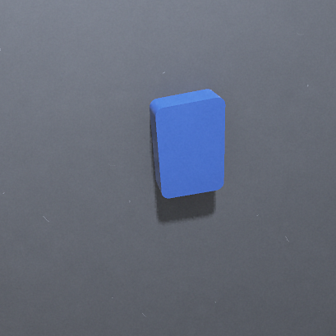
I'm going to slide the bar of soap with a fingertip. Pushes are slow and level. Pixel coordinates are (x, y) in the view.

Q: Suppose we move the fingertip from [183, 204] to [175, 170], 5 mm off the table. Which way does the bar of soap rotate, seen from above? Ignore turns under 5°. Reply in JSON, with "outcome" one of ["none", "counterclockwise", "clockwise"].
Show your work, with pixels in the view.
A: In the view, it goes mostly up.
The center of mass is at [187, 145].
The push's line passes left of the center of mass.
Pushing up, left of the center of mass, turns it clockwise.
Answer: {"outcome": "clockwise"}
